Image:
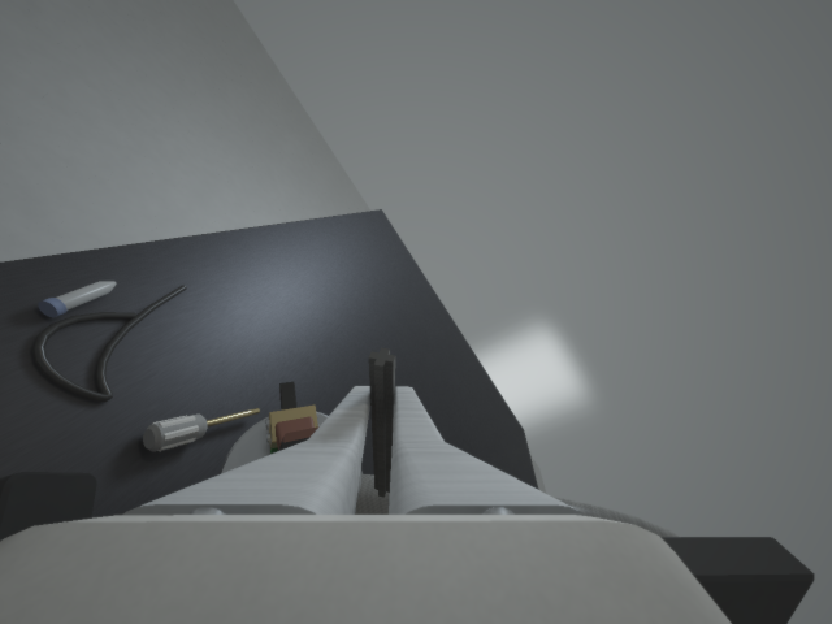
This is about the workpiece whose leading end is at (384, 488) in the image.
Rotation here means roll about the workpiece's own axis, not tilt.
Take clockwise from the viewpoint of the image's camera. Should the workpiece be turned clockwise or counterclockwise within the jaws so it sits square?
Counterclockwise

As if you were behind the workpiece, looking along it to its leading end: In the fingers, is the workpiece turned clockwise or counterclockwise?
Clockwise

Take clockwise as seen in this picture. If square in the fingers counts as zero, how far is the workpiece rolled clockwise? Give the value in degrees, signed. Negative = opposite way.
12
